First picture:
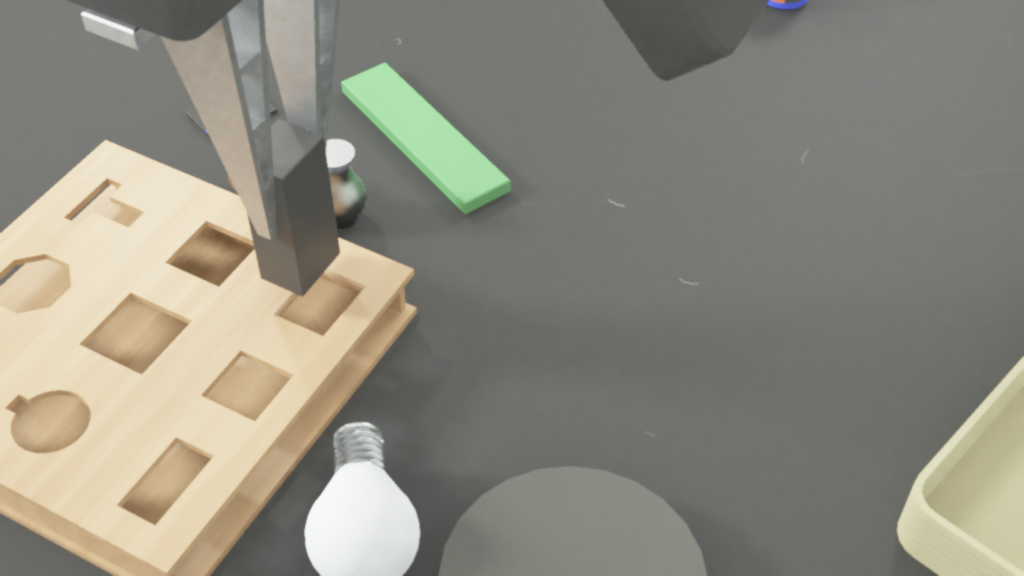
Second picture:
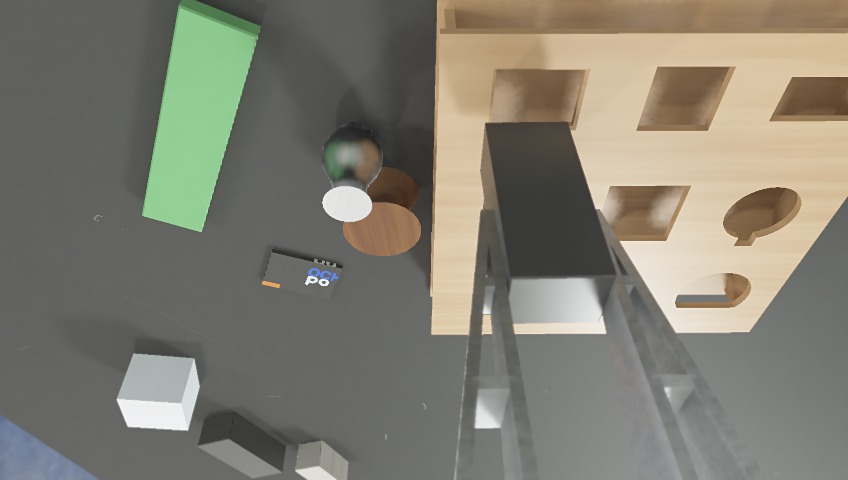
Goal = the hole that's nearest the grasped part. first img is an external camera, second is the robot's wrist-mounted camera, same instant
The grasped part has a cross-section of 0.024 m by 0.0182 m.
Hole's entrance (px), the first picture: [320, 300]
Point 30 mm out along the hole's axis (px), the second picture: [553, 166]
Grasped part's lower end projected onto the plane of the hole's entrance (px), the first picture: [303, 282]
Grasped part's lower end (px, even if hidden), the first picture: [301, 266]

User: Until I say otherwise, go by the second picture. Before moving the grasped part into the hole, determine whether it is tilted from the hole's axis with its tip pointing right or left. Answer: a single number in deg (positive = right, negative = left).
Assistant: -1
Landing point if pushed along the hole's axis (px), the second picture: [518, 128]
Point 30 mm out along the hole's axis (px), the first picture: [311, 242]
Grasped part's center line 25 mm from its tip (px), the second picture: [535, 203]

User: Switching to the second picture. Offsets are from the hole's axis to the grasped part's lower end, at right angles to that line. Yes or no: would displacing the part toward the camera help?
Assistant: Yes
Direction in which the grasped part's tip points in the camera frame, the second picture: [-0.03, -0.73, 0.68]
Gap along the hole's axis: 8.7 mm
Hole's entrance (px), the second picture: [536, 100]

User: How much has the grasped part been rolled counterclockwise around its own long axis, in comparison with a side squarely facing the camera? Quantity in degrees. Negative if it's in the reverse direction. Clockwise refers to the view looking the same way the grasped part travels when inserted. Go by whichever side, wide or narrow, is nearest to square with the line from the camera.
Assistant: -17
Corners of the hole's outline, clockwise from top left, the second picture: [496, 71], [586, 71], [573, 127], [490, 128]
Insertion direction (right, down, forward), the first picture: [-0.01, 0.67, 0.75]
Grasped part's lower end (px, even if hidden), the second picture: [522, 146]
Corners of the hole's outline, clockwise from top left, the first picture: [317, 267], [363, 287], [323, 334], [277, 313]

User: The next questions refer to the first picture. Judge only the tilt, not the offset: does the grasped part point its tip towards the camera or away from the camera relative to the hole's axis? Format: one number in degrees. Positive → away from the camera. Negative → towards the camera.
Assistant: 1

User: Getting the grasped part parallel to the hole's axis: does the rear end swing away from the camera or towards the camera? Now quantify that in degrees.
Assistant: 1° away
